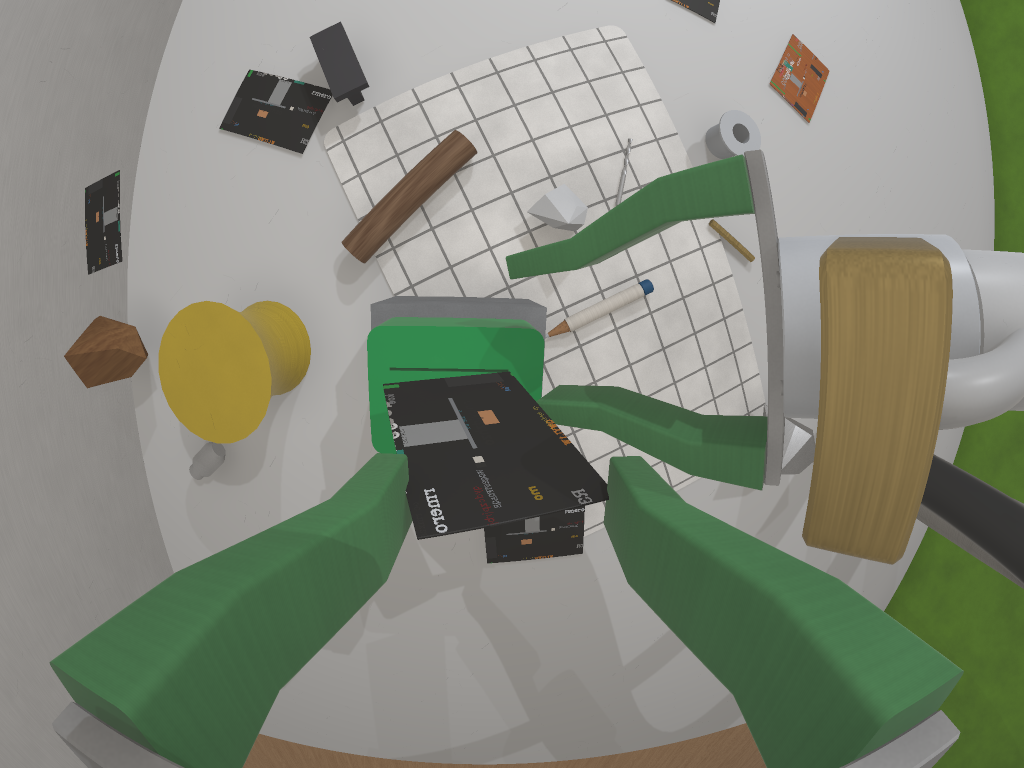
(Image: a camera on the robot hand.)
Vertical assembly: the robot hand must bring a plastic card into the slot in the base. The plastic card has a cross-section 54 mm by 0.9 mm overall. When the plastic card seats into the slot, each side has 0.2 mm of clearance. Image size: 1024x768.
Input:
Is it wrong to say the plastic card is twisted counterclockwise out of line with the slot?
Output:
No
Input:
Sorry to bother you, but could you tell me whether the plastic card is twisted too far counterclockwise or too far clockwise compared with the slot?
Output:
Counterclockwise
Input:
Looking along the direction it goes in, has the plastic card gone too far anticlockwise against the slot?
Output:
Yes
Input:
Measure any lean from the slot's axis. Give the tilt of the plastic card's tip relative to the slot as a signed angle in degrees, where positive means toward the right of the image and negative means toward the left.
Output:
-14.9°
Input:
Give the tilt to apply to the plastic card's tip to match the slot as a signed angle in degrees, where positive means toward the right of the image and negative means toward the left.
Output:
+14.9°
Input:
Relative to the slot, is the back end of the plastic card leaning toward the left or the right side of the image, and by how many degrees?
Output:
Toward the right side, 14.9 degrees
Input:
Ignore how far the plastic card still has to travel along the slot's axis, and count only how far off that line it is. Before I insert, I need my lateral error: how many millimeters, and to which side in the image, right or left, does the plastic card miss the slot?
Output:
1 mm, right
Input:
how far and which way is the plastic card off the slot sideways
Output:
1 mm right
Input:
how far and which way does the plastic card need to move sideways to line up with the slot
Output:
1 mm left
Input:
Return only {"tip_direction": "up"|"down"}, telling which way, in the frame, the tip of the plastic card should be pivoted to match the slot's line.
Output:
{"tip_direction": "down"}
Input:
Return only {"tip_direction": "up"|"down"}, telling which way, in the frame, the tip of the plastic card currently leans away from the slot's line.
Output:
{"tip_direction": "up"}
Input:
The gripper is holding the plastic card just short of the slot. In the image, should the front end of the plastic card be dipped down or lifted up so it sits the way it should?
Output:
down
